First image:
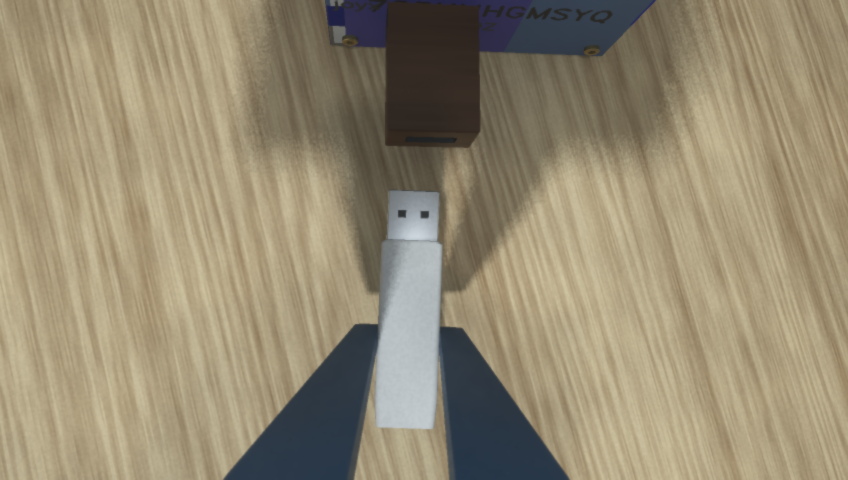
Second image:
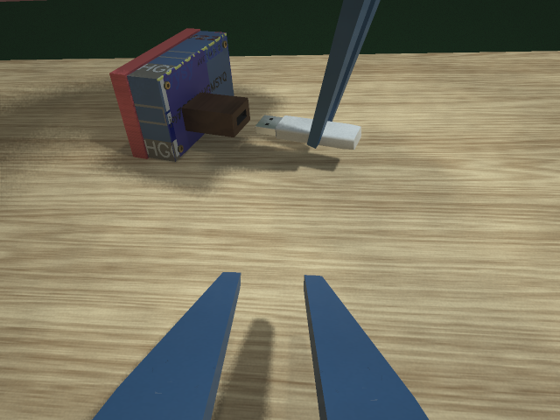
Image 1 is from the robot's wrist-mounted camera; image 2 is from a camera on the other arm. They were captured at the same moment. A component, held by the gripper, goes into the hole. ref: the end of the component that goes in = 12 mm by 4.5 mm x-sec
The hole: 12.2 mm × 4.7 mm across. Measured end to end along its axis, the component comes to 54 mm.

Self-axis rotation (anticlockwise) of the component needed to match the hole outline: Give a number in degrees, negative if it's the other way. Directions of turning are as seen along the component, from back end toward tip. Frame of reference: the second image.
-5
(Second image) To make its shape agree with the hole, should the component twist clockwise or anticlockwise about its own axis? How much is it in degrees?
clockwise, 5°
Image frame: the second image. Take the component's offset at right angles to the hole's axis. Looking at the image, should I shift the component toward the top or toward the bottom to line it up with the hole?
Shift it toward the top of the image.
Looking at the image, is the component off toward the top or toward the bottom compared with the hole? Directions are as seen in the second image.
It's off toward the bottom of the image.
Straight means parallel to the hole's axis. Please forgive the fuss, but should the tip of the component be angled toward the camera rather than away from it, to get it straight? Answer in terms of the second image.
Yes
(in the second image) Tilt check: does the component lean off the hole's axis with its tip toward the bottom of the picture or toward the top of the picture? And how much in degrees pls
up, 1°
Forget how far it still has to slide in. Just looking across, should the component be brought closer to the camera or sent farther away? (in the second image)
farther away
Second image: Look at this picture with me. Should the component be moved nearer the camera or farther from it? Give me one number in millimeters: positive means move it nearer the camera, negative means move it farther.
-3.3 mm
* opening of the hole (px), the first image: (430, 139)
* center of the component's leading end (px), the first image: (414, 192)
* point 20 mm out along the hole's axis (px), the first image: (431, 222)
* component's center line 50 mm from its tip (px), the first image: (405, 407)
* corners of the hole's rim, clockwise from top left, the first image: (406, 136), (457, 137), (454, 143), (404, 141)
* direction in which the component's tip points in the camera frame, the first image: [0.04, -0.99, 0.11]
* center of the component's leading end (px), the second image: (260, 123)
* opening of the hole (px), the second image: (241, 117)
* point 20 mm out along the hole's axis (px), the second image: (275, 121)
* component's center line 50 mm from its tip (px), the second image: (350, 136)
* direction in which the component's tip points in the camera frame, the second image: [-0.92, -0.19, 0.34]
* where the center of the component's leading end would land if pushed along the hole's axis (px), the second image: (238, 121)
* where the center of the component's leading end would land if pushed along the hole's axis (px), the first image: (414, 139)
